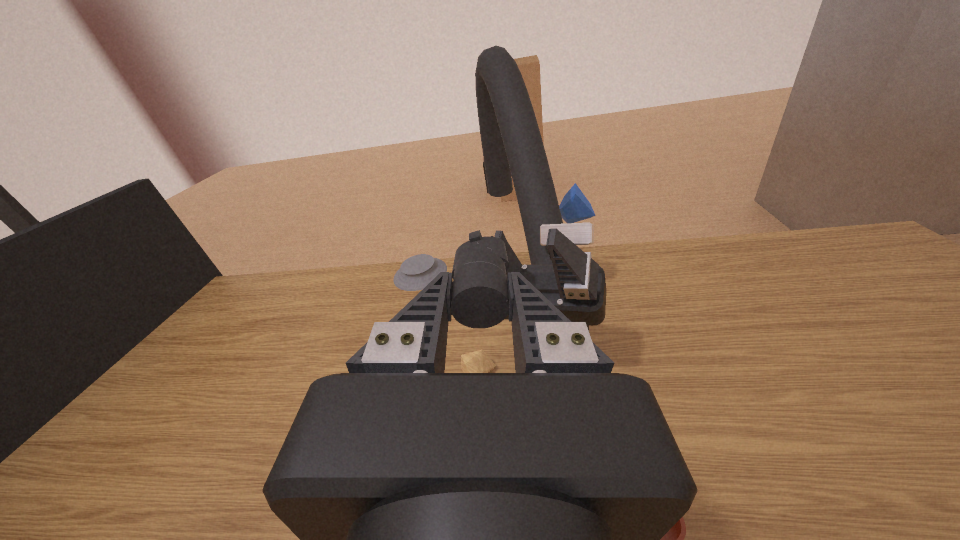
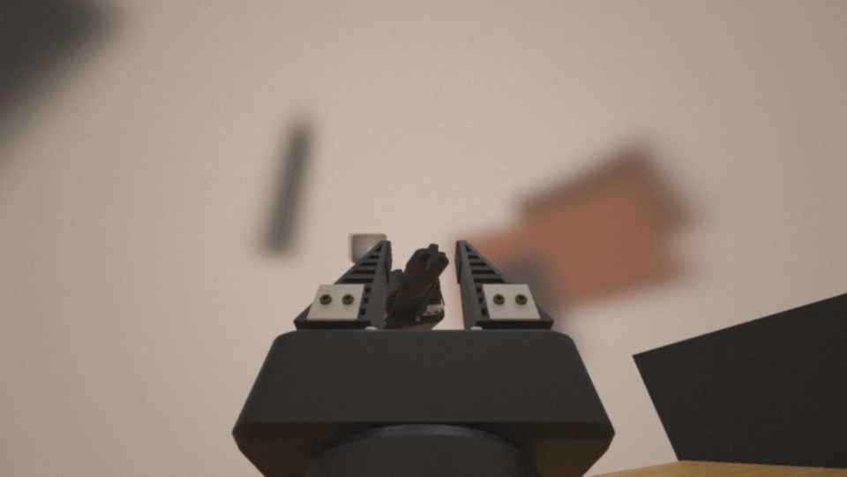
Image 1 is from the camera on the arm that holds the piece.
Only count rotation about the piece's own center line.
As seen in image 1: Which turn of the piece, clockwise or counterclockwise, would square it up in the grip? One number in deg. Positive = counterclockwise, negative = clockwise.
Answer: -17
